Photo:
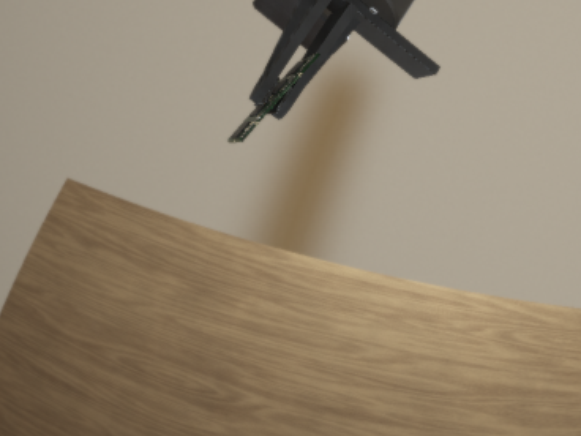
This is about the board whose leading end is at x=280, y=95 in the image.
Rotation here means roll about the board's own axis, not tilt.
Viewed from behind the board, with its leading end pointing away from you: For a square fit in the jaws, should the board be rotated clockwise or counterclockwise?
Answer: clockwise

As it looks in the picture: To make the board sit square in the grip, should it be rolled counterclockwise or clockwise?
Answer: counterclockwise

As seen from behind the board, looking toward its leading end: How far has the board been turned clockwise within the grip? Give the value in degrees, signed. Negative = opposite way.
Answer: -10.1
